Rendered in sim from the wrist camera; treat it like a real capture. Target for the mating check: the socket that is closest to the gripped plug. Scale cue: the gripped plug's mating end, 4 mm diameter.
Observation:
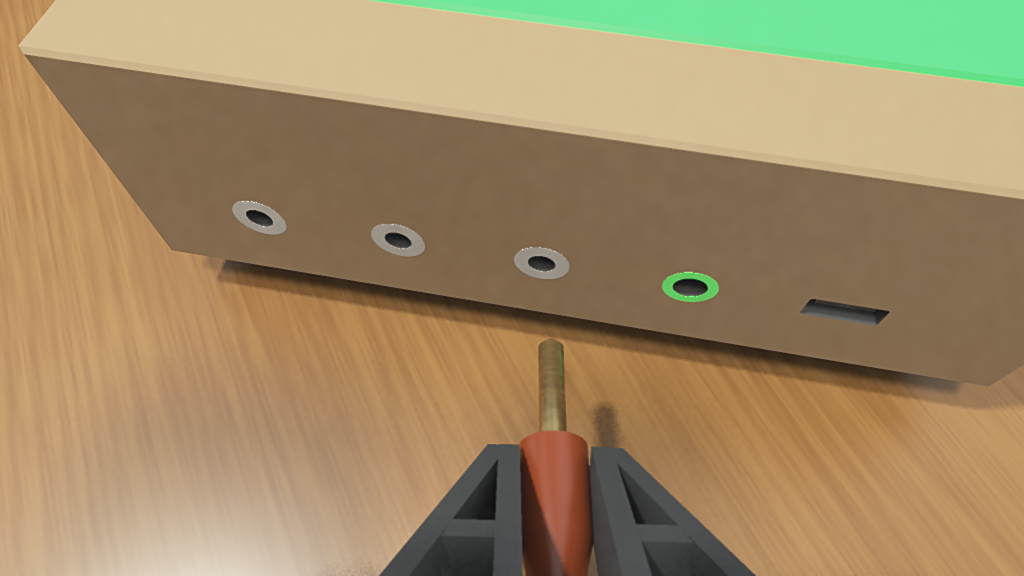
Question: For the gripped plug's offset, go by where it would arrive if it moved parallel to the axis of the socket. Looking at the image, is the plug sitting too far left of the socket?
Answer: No

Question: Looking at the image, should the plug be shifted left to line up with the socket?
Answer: Yes

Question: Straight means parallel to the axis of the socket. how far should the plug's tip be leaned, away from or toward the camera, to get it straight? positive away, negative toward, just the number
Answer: -11°

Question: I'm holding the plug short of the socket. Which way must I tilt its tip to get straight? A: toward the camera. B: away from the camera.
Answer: A

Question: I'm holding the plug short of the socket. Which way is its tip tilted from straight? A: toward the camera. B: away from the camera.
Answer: B

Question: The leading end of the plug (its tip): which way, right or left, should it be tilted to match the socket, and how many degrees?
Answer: Right, 9°

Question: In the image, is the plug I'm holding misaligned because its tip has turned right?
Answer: No
